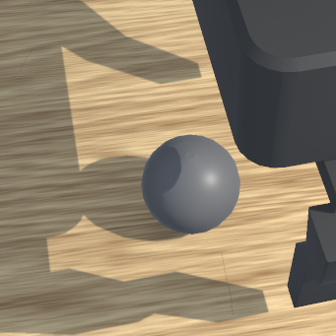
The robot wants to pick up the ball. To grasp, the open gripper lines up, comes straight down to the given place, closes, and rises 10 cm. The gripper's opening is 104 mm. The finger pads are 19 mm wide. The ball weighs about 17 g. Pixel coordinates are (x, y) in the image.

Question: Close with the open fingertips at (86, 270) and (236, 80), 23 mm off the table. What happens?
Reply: It's held firmly, and lifts cleanly.
